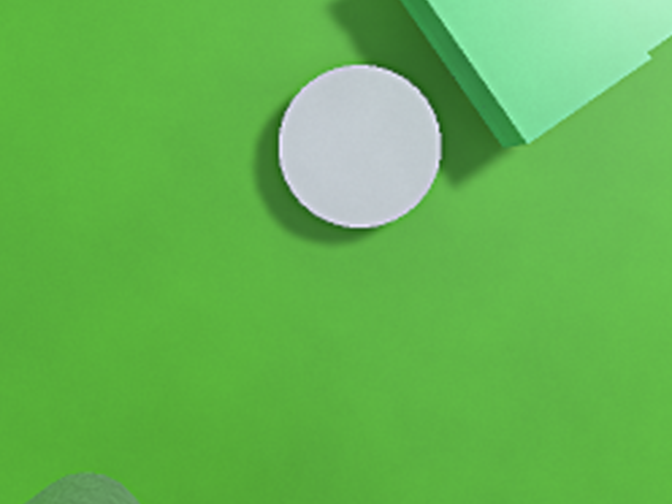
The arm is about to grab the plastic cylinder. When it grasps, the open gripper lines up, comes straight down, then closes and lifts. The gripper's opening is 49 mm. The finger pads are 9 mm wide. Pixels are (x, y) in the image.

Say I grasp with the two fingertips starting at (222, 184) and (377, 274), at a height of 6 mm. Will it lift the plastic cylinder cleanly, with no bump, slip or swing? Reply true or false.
false
